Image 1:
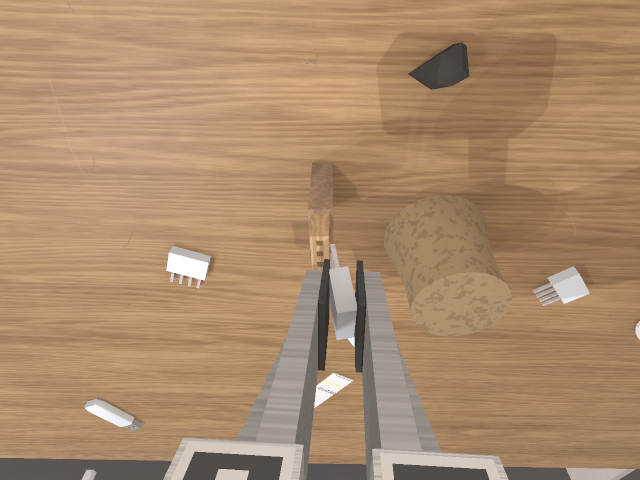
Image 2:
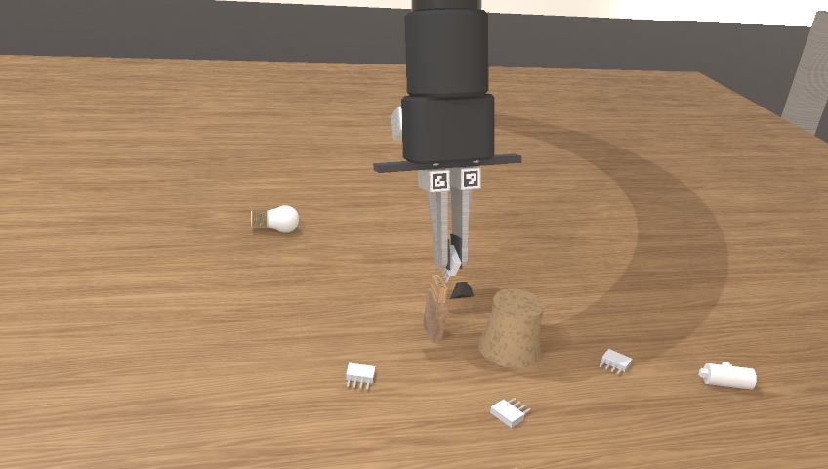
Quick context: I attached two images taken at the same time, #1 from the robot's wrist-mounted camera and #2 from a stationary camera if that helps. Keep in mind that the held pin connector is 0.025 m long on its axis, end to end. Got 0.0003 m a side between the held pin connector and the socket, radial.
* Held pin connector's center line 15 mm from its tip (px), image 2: (449, 262)
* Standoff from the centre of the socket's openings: 3.4 mm
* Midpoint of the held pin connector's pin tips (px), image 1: (332, 258)
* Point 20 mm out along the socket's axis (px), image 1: (318, 302)
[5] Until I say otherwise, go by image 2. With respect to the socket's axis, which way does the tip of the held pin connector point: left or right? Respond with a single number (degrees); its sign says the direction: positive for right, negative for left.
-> -14
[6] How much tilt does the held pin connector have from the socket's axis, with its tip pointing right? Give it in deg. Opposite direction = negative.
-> -14
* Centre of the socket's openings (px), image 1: (320, 259)
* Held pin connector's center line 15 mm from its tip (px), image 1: (340, 296)
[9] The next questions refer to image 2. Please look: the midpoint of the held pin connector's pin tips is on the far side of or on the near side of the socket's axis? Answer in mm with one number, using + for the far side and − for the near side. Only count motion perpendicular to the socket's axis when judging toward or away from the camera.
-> 5.3
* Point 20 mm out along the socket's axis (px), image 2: (442, 261)
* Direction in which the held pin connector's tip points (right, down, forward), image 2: [-0.33, 0.73, 0.60]
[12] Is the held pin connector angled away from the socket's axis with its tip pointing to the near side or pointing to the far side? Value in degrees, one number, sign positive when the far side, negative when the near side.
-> 9
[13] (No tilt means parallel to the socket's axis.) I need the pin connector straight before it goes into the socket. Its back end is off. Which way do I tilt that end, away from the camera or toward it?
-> Away from the camera.
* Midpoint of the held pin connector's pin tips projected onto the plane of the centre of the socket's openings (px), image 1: (332, 251)
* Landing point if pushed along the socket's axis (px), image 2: (443, 278)
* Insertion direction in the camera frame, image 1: [0.01, -0.63, 0.78]
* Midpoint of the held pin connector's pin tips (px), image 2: (443, 275)
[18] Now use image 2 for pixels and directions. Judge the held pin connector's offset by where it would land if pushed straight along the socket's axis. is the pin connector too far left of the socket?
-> no
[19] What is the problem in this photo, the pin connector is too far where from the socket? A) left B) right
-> B
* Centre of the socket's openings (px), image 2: (439, 281)
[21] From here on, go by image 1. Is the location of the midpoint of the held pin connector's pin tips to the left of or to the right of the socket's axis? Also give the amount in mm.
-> Right, 4.3 mm
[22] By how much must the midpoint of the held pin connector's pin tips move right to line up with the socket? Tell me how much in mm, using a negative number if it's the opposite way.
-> -4.3
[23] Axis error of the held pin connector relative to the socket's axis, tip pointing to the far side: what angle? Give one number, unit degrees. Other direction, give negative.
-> -14
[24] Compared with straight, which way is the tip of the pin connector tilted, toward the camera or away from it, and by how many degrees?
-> Toward the camera, 14°
